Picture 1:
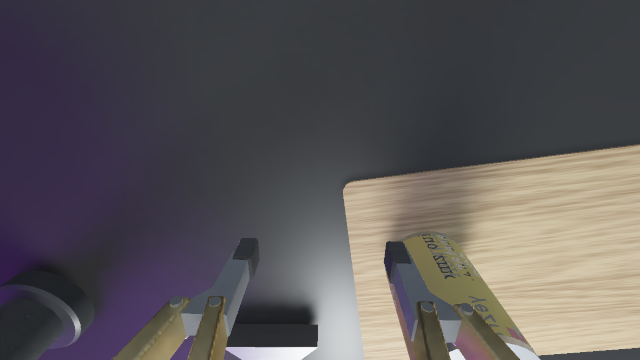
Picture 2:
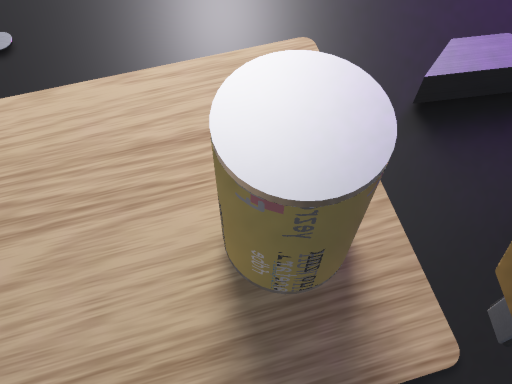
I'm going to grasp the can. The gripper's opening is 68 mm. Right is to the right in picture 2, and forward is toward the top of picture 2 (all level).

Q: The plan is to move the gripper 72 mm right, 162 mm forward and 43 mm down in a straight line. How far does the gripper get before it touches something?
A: All the way
